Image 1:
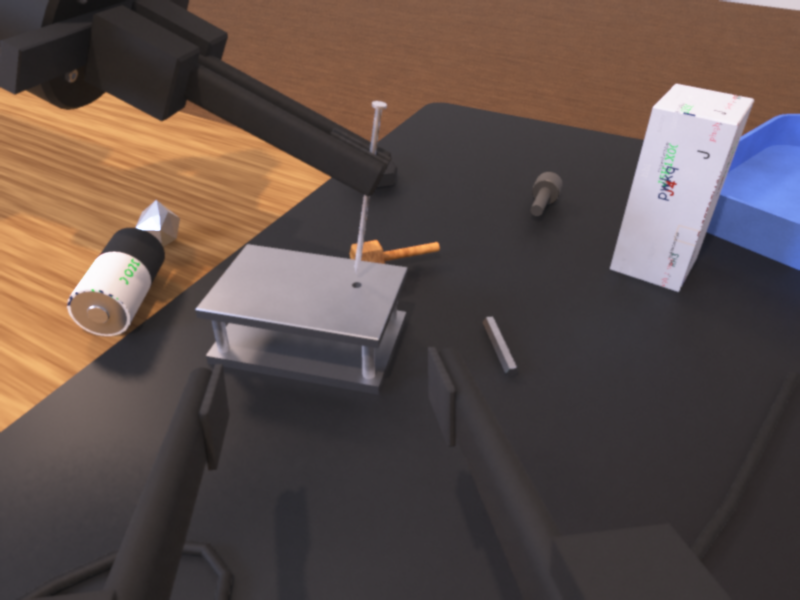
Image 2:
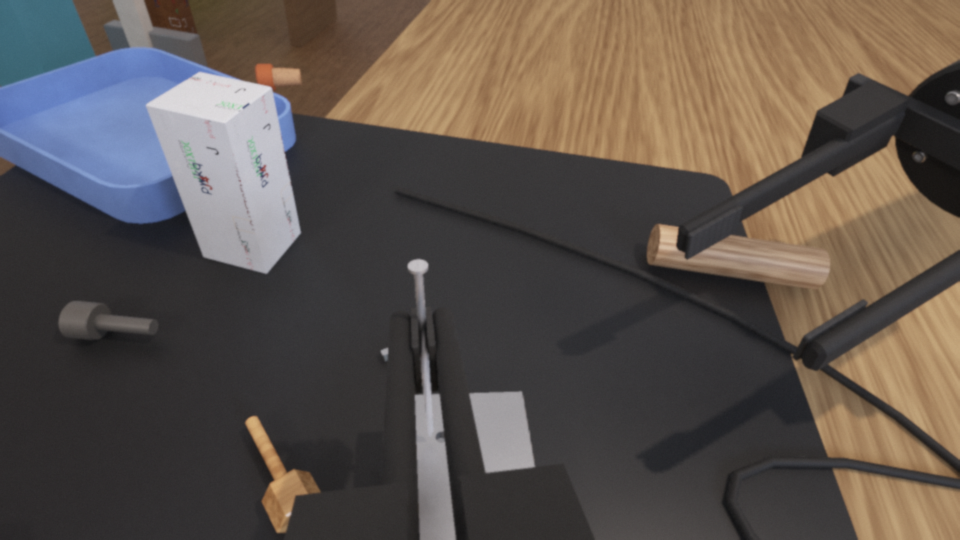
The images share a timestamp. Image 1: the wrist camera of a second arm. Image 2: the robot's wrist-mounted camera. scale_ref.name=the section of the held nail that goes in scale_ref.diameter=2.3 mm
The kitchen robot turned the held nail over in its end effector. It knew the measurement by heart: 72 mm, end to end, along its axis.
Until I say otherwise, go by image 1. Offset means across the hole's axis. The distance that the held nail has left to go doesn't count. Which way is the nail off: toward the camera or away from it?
Away from the camera, 4 mm.
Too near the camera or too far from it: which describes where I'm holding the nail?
Too far from it.
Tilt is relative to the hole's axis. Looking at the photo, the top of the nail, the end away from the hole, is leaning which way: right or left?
right
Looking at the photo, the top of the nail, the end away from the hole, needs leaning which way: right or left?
left
